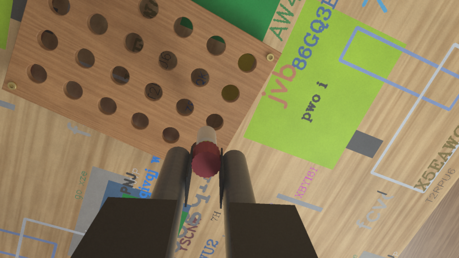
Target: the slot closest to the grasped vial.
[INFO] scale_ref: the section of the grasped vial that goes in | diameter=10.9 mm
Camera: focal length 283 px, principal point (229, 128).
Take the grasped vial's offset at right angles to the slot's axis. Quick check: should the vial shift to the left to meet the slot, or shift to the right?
It should shift to the right.
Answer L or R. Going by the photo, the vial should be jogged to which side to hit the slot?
R
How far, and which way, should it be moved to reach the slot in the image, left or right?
5 mm right
